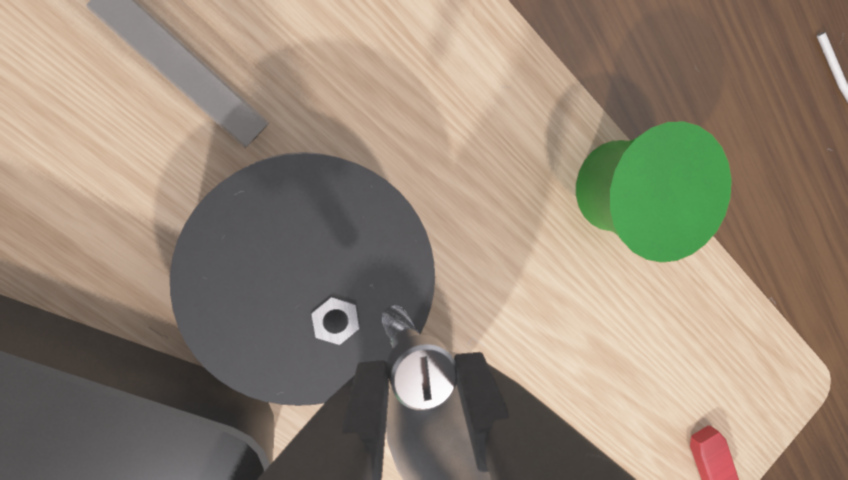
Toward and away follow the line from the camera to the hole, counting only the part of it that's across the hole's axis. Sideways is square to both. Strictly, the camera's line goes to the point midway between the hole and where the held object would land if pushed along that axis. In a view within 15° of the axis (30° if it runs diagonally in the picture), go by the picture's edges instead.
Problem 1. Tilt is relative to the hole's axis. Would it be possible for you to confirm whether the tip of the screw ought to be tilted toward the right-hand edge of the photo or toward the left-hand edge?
It ought to be tilted toward the left-hand edge.
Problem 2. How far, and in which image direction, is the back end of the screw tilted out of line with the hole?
2° to the left
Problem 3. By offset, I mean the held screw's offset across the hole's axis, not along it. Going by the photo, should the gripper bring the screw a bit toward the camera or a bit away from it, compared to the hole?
A bit away from the camera, 5.0 mm.
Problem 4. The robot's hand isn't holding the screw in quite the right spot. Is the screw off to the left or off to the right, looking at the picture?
It's off to the right.
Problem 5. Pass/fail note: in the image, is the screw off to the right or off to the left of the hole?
Off to the right
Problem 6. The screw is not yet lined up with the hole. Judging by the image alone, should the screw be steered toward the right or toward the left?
Toward the left
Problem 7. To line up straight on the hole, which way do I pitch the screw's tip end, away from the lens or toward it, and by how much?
Toward the lens, 3°
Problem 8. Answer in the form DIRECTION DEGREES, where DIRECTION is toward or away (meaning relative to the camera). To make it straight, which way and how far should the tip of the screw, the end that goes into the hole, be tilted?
toward 3
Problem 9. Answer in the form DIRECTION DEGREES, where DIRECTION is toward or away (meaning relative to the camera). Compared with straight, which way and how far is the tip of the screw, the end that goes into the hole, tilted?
away 3
